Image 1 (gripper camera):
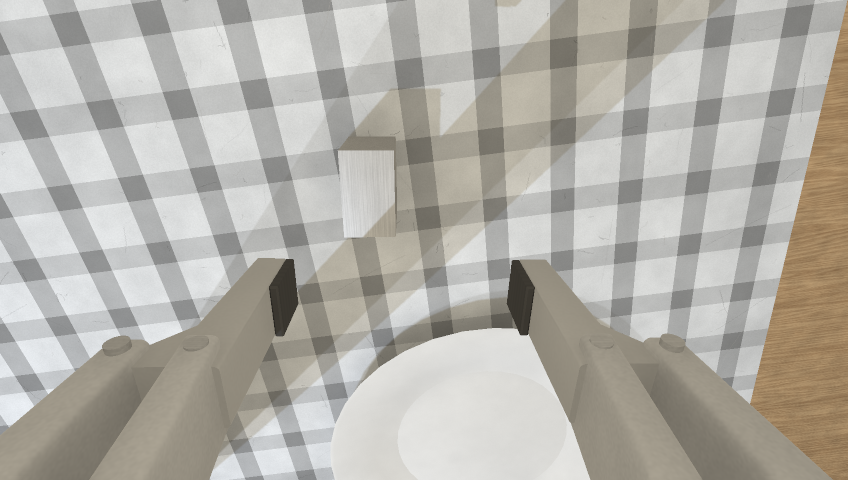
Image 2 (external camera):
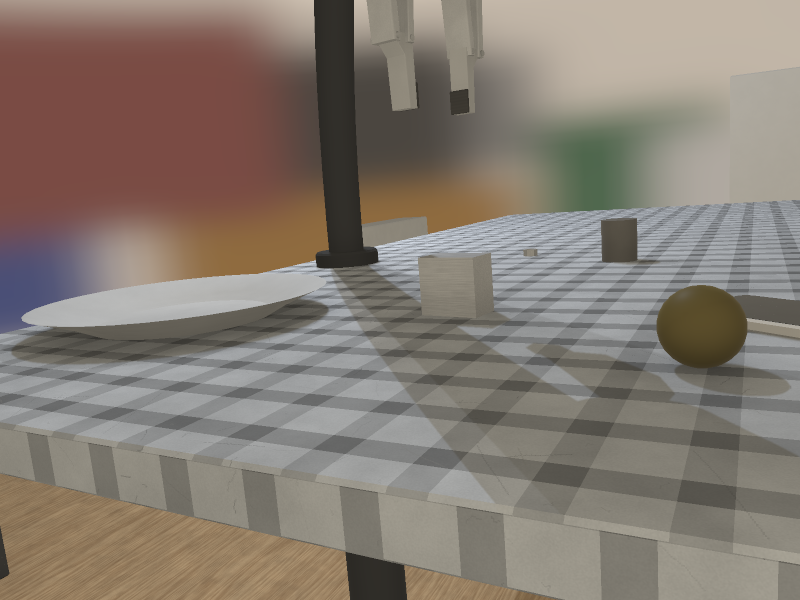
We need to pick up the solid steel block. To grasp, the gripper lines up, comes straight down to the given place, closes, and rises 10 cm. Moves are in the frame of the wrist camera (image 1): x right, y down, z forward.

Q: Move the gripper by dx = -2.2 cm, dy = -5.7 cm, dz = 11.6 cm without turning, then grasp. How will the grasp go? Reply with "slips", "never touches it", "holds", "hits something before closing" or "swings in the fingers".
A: holds

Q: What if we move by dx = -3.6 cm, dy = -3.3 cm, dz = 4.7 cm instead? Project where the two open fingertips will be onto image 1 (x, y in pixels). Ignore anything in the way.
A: [244, 191] and [401, 193]
